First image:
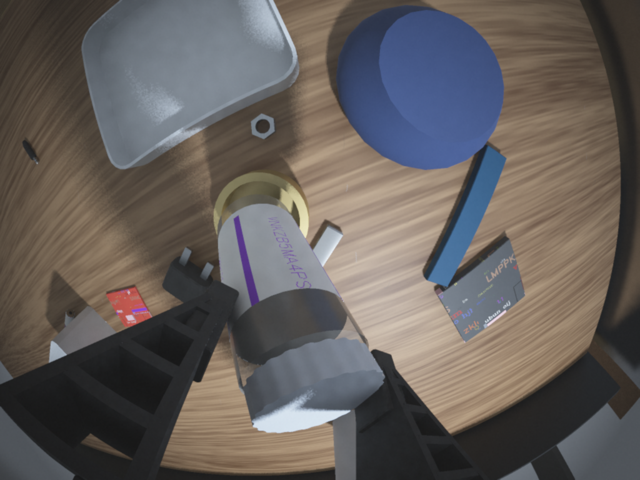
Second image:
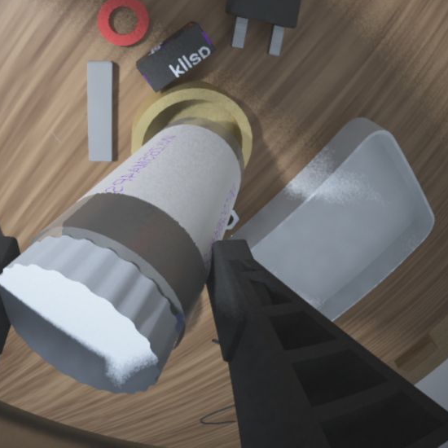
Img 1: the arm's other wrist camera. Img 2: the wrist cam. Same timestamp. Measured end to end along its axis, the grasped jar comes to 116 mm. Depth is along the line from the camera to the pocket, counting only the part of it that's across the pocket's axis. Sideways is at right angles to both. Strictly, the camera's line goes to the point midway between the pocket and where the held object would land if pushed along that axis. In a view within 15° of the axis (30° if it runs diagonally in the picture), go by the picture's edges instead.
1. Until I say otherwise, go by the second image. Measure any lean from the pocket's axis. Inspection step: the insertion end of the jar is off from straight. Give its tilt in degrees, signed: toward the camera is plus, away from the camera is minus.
-12°

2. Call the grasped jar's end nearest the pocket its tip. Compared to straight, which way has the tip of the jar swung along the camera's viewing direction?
Away from the camera

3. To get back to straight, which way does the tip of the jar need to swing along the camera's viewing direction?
Toward the camera

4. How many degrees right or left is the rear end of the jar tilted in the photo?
21° left.

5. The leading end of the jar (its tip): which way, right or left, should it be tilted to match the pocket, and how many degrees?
Left, 21°

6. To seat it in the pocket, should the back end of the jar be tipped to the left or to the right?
right
